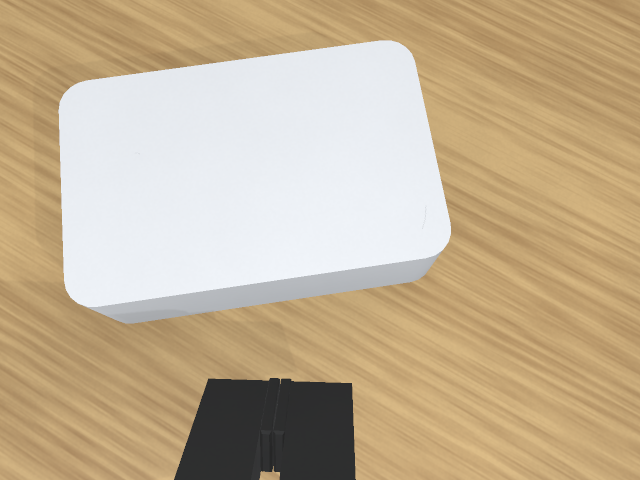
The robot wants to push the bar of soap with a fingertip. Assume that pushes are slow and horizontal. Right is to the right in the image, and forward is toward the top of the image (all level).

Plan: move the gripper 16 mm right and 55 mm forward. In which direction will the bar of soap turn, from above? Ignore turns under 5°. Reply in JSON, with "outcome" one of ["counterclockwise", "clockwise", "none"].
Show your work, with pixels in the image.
The push goes from (280, 396) to (349, 163).
In the image, it goes mostly up.
The center of mass is at (254, 185). Projected to the push's height, it's at (251, 175).
The push's line passes right of the center of mass.
Pushing up, right of the center of mass, turns it counterclockwise.
Answer: {"outcome": "counterclockwise"}

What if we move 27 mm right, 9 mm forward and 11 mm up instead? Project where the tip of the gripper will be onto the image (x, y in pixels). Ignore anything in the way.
(411, 349)
